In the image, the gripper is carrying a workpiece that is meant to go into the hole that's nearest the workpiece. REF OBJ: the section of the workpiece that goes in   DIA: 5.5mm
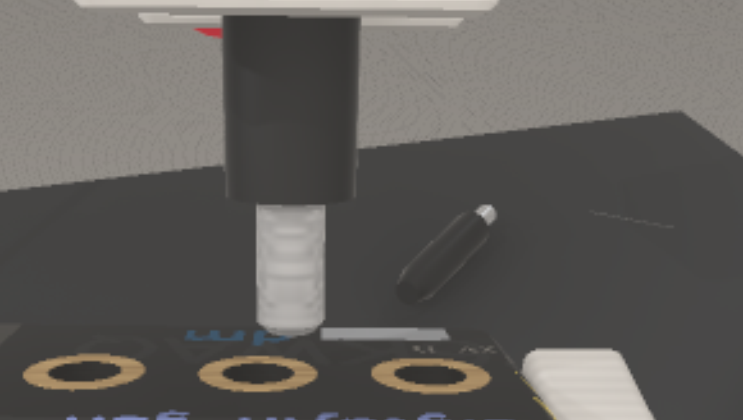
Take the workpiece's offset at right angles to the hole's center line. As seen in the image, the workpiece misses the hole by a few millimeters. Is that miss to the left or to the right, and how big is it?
To the right, 2.7 mm

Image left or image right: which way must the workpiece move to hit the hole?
Image left
